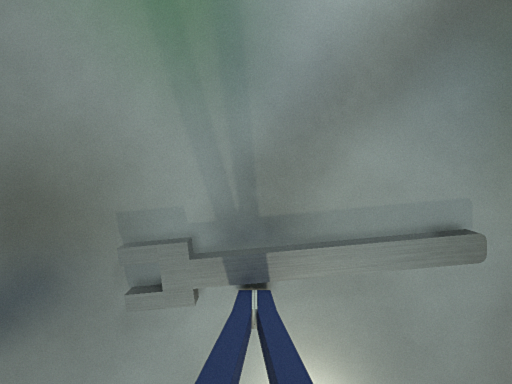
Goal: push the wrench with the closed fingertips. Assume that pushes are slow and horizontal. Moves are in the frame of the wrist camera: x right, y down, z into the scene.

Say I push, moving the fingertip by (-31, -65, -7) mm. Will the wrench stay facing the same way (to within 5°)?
No
